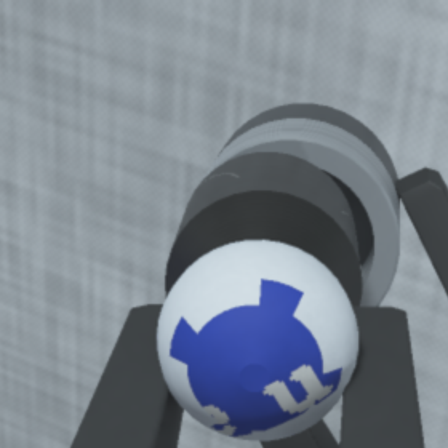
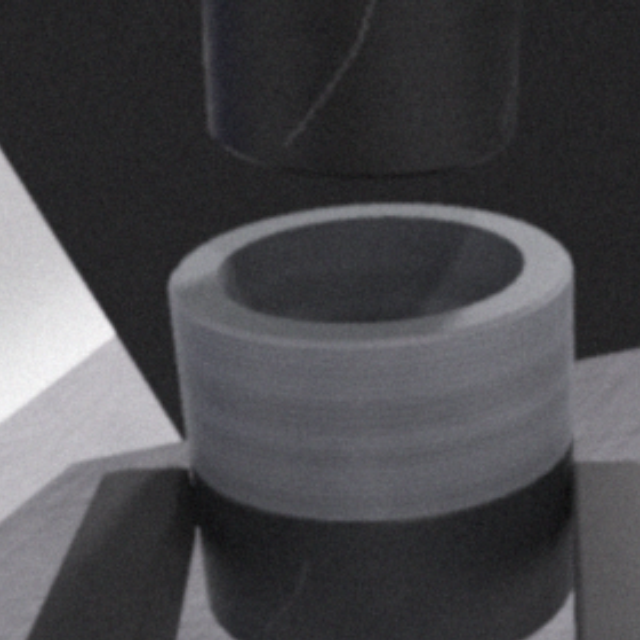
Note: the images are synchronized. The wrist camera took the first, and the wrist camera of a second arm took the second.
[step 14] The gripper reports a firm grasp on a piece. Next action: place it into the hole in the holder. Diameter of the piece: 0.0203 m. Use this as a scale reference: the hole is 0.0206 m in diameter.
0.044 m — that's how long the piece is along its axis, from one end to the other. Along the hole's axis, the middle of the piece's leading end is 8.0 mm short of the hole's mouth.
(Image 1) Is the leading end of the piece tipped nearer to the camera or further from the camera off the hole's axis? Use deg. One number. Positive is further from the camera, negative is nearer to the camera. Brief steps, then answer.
Leading end at [269, 237]
30 mm back along its center line: [260, 321]
If it were straight, that would be at [238, 322]
The difference has a component of 7.3 px nearer to the camera
At about 9.89 px/mm, that's 7.3 / 9.89 = 0.7 mm
Its tail end leans asin(0.7 / 30) = 1° that way, so its leading end points further from the camera
Answer: 1
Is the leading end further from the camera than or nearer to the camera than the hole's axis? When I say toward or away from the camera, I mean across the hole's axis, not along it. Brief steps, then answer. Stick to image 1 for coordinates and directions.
Image 1: leading end at [269, 237], hole at [291, 245]
Image 2: leading end at [362, 130], hole at [370, 265]
Let g be the gap along the axis, d the offset away from image 1's camera, and s the offset to the right in image 1
s ≈ -2.9 mm
In image 1 it looks -0.2 mm out along the axis: 0.29 g + 0.96 d + 0.03 s = -0.2
In image 2 it looks 8.8 mm out along the axis: 0.94 g - 0.22 d - 0.26 s = 8.8
Solving: g = 8.0 mm, d = -2.5 mm
Answer: Nearer
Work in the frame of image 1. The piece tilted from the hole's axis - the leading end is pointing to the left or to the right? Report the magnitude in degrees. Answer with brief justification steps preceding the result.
Leading end at [269, 237]
30 mm back along its center line: [260, 321]
If it were straight, that would be at [238, 322]
The difference has a component of 20.9 px to the right
At about 10.59 px/mm, that's 20.9 / 10.59 = 2.0 mm
Its tail end leans asin(2.0 / 30) = 4° that way, so its leading end points to the left
Answer: 4° left
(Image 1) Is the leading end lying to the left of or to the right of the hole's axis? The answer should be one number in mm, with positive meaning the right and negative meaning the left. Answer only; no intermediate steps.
-2.9
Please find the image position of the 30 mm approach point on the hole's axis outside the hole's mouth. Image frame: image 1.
[267, 326]
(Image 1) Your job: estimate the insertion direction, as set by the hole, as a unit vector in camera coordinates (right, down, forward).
[0.04, -0.39, 0.92]
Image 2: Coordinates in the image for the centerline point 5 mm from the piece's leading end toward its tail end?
[362, 54]
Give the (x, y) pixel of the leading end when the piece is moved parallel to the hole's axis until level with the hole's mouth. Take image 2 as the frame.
[370, 246]
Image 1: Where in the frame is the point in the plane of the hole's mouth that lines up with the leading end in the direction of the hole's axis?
[275, 219]
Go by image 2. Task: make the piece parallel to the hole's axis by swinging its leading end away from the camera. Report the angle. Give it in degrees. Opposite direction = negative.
-2
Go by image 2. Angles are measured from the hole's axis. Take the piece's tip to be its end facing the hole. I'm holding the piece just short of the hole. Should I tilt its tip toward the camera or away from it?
Toward the camera.
